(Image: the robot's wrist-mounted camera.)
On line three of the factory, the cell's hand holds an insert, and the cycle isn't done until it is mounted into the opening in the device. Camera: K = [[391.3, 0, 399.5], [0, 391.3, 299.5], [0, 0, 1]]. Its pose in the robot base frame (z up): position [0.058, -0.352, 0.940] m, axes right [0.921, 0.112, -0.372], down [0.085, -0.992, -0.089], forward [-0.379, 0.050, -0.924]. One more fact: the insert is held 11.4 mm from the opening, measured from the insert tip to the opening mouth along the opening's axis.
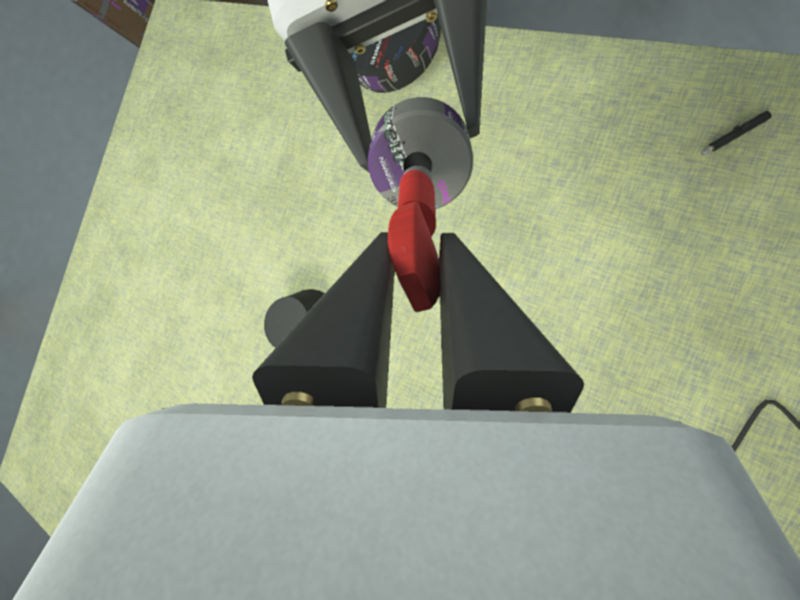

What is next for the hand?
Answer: It's lined up and straight, so push it straight in.

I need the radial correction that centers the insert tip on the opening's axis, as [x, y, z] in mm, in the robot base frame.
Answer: [-0.1, -0.2, -0.1]

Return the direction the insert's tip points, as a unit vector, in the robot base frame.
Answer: [-0.30, 0.72, -0.63]

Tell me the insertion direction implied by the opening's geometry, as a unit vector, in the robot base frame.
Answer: [-0.30, 0.72, -0.63]
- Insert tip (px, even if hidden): (417, 179)
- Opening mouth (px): (417, 166)
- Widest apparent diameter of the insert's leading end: 29 px
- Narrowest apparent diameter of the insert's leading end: 27 px
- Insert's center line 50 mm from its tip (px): (415, 266)
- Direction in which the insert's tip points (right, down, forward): [0.04, -0.68, 0.73]
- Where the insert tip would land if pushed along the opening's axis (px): (417, 165)
